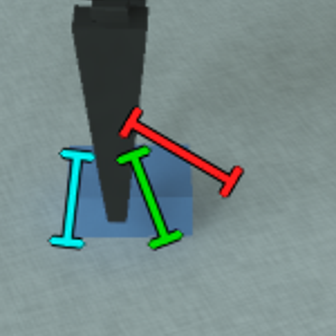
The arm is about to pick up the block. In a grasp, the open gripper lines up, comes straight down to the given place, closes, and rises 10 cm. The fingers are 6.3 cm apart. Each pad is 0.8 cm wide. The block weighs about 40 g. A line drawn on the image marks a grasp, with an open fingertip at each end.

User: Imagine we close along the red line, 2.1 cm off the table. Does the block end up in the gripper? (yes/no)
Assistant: no
